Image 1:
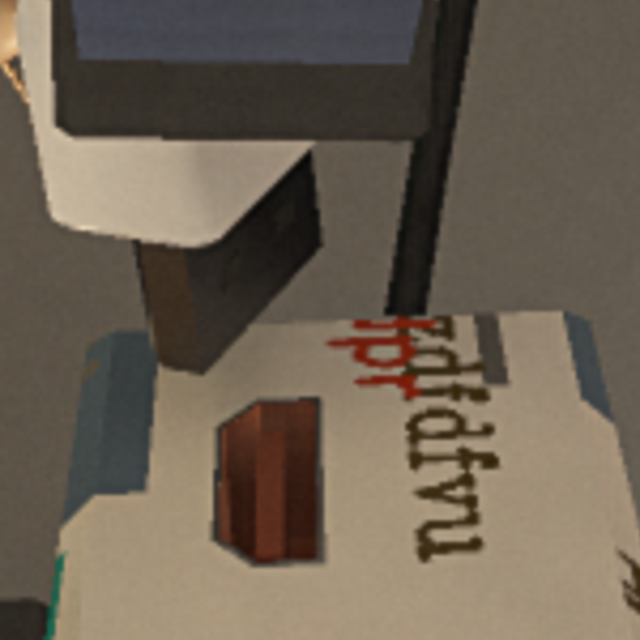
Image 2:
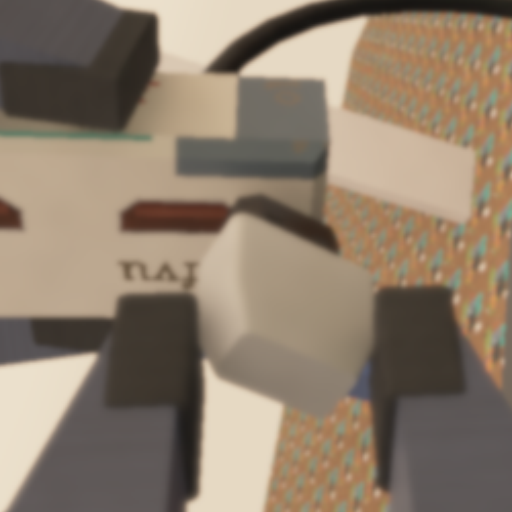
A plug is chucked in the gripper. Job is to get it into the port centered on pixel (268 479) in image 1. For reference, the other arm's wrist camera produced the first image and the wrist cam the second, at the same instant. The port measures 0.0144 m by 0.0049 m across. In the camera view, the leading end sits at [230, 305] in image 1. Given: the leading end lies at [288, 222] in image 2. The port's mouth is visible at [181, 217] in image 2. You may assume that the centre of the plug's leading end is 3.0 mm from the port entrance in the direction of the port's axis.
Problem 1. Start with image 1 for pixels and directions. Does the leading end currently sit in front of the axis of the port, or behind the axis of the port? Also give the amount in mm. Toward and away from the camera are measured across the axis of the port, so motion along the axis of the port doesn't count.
Behind, 12.9 mm
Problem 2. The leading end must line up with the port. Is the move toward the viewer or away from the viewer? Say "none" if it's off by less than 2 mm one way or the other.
Toward
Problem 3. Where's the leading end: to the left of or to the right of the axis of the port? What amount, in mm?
Left, 1.3 mm
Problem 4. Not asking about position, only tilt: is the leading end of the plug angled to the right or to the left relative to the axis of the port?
Right
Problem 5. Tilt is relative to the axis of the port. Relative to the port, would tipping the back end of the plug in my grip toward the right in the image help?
Yes
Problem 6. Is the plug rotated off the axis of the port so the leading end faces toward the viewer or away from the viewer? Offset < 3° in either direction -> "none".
none
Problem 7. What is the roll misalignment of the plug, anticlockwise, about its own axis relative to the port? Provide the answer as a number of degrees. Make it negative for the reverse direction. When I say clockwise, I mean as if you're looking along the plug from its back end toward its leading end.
-28
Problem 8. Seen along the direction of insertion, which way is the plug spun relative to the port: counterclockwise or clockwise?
It's spun clockwise.
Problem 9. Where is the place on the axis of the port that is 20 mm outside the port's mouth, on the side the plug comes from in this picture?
[243, 124]
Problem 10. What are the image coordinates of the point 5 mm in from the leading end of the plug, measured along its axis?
[219, 226]
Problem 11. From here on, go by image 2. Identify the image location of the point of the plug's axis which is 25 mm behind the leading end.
[286, 368]
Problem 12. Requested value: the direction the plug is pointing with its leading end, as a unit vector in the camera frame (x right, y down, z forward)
[-0.09, -0.54, 0.84]
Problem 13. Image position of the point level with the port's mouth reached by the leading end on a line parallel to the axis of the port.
[287, 206]
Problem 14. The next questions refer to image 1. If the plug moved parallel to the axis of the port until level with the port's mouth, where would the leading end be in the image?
[234, 351]
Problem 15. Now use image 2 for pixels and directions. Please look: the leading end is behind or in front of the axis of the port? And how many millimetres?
In front, 2.1 mm
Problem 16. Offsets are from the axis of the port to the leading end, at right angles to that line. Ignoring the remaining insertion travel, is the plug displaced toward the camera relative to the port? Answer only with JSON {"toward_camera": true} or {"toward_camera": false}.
{"toward_camera": true}
